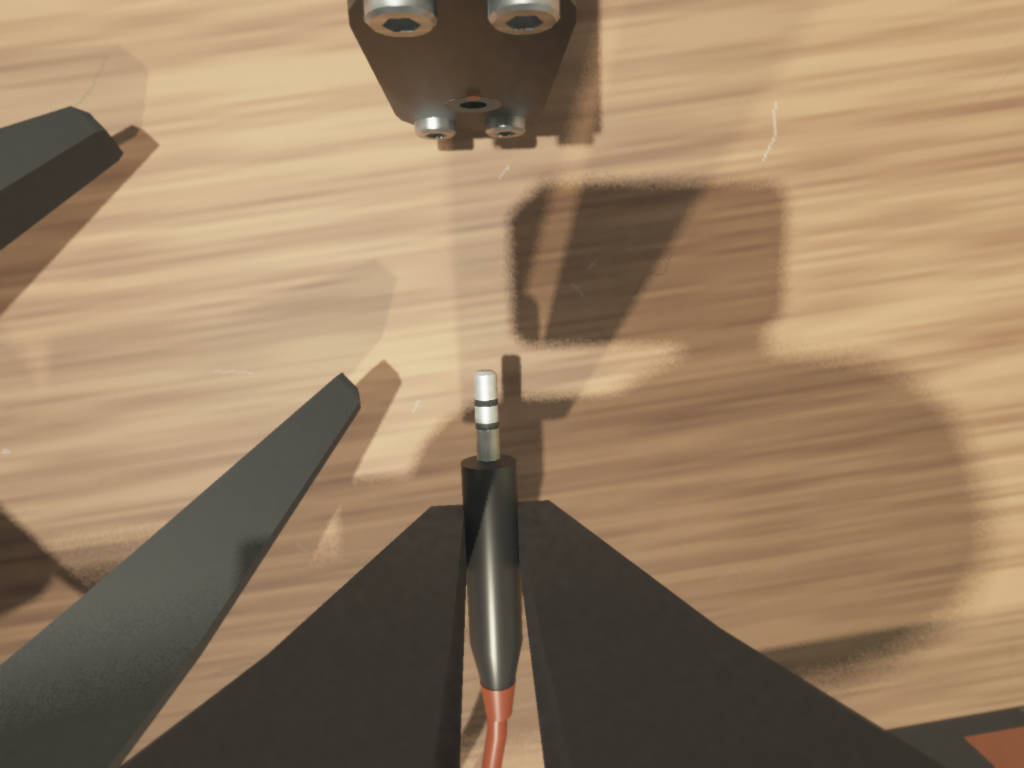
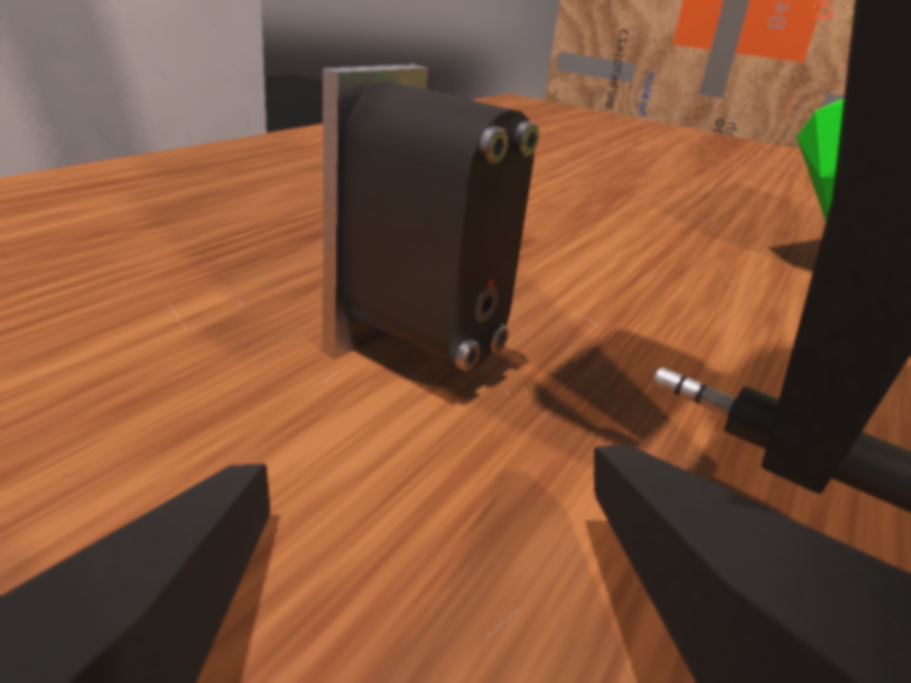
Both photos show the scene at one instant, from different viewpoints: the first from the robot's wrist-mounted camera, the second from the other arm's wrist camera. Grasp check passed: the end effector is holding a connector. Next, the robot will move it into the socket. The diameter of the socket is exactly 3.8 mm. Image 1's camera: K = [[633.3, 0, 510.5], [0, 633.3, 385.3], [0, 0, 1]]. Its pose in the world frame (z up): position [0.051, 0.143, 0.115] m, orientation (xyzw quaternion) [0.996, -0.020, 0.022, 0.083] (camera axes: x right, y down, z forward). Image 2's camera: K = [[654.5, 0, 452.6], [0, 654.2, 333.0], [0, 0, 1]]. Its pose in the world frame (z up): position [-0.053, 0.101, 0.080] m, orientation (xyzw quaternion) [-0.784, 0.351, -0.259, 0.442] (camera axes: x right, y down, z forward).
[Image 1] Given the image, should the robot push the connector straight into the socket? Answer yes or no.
Yes. It's lined up and straight, so push it straight in.
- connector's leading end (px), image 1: (484, 370)
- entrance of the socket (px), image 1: (473, 104)
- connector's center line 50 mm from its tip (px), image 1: (497, 676)
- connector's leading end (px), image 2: (656, 375)
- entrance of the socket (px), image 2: (486, 304)
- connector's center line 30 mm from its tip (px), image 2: (838, 451)
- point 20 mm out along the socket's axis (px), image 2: (571, 339)
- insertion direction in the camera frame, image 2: [-0.78, -0.36, 0.51]
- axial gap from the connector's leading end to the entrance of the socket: 37.4 mm
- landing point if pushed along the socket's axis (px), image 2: (486, 304)
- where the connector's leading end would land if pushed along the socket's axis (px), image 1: (473, 104)
